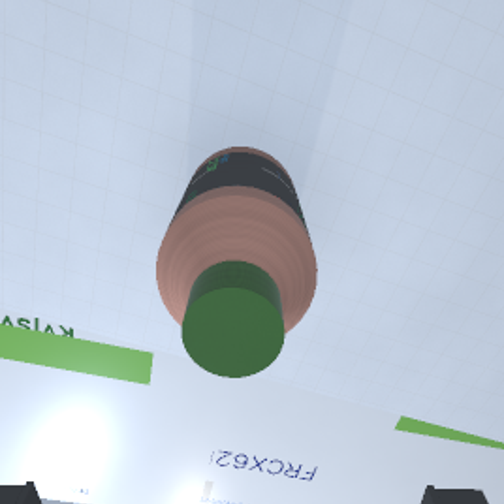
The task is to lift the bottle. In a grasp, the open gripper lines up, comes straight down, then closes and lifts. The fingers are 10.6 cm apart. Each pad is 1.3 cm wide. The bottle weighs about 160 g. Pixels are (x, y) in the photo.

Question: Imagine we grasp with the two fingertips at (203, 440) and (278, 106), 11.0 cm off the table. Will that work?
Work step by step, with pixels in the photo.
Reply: Way in: clear.
The fingers overlap it by 1.4 cm from their tips.
Width at the pads: 2.7 cm
Once gripped, the pads press on it head-on.
Weight: about 160 g
Center of mass: (239, 244), 0.1 cm horizontally from the middle of where it's gripped
The pads can hold that.
Answer: Yes
